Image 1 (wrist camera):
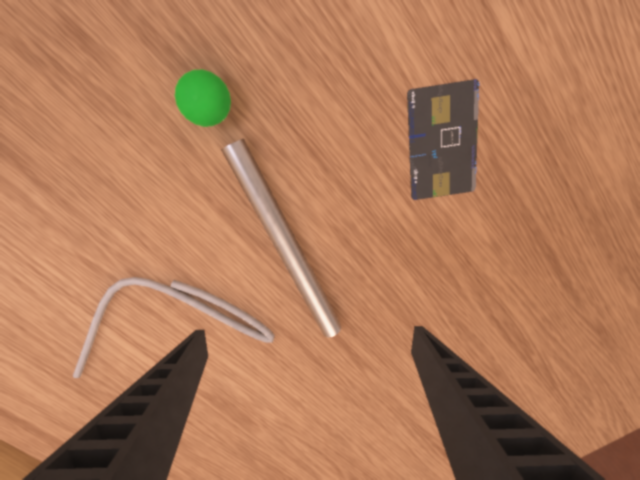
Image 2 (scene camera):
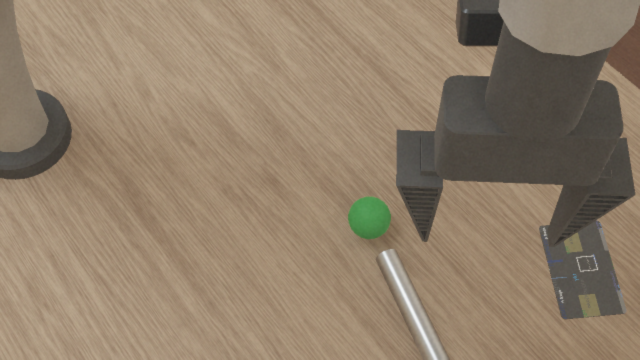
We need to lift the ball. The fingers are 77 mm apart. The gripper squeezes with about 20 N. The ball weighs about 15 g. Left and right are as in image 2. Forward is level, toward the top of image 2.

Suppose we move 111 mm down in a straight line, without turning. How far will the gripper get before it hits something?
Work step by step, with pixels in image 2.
Path of the gripper's tip: (487, 235) to (464, 302)
Height above the table: 165 mm to 55 mm
Nothing is in the way.
Answer: All the way
